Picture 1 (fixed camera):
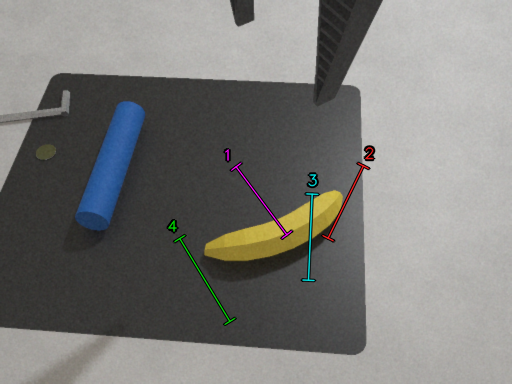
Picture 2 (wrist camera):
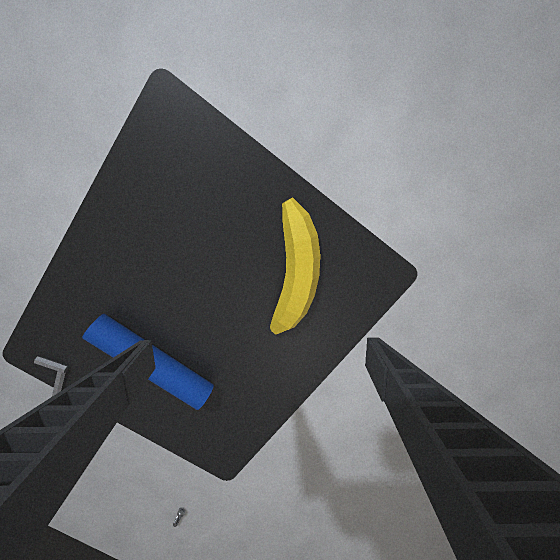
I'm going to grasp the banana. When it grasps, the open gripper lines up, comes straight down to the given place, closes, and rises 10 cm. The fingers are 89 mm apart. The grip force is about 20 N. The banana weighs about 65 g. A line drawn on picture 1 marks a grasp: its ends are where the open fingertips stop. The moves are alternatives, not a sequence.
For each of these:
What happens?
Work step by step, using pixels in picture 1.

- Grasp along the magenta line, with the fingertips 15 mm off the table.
Open fingertips: (236, 166) and (286, 234)
Way in: a finger hits the banana at (286, 228).
Answer: A finger hits the banana on the way in.

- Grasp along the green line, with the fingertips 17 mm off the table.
Open fingertips: (179, 238) and (229, 321)
Way in: clear.
Between the pads: nothing. They close 16 mm to the side of it.
Answer: The fingers miss it, and close on air.

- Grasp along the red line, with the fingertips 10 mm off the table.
Open fingertips: (328, 238) and (363, 165)
Way in: clear.
The fingers overlap it by 11 mm from their tips.
They only catch its edge, so the first finger pushes it aside.
Answer: A finger catches its edge, and pushes it aside.
